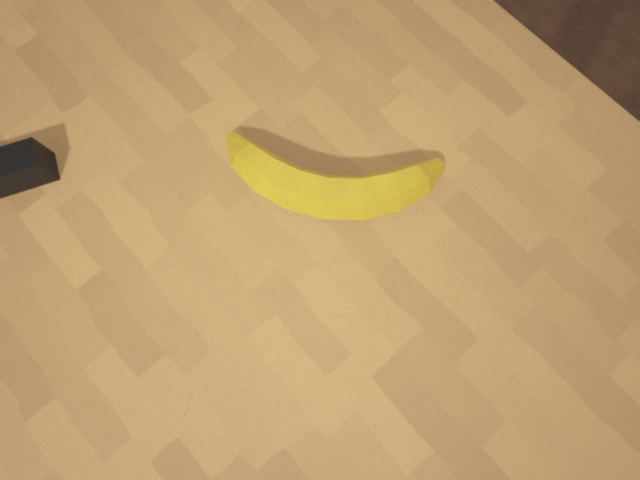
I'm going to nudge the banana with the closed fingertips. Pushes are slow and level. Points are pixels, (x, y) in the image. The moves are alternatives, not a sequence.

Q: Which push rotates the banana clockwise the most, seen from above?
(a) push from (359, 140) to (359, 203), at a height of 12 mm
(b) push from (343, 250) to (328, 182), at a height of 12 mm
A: (a)
